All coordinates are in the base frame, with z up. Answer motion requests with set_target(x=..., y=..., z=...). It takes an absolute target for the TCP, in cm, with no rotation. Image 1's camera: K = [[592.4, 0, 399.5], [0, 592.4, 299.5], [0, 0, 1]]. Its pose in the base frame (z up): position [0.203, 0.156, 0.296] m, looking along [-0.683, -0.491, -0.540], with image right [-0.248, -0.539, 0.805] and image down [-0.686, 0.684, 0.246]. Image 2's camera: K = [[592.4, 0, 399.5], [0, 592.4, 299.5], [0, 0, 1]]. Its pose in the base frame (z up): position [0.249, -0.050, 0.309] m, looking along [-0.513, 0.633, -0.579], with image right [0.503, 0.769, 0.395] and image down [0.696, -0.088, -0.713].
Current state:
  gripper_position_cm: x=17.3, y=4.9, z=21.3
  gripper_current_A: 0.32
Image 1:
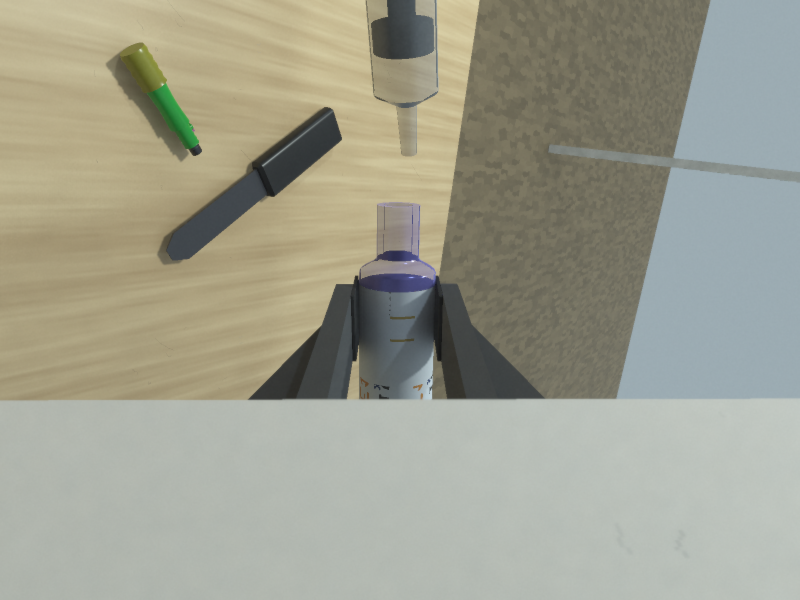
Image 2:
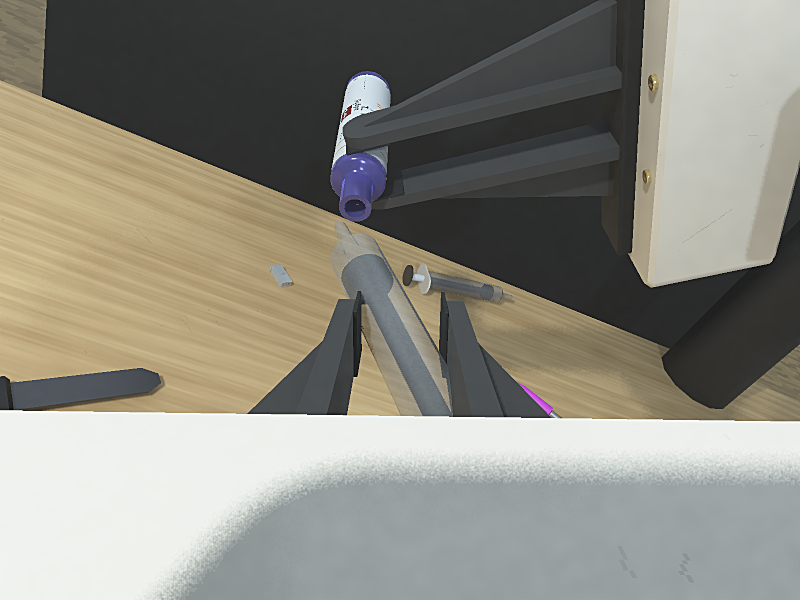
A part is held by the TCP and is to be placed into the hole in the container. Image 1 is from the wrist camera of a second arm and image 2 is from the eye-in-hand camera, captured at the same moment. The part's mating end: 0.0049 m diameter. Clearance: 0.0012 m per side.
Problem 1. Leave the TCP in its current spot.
set_target(x=17.3, y=4.9, z=21.3)

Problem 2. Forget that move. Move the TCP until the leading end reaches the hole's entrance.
set_target(x=16.5, y=5.9, z=21.4)
